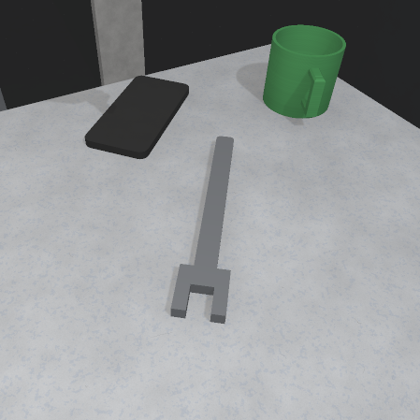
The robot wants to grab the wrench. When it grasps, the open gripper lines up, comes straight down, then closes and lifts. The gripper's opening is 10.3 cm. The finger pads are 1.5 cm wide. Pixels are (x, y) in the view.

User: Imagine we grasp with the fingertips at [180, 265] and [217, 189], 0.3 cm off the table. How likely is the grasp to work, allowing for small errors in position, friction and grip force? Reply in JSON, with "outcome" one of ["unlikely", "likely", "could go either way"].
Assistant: {"outcome": "unlikely"}
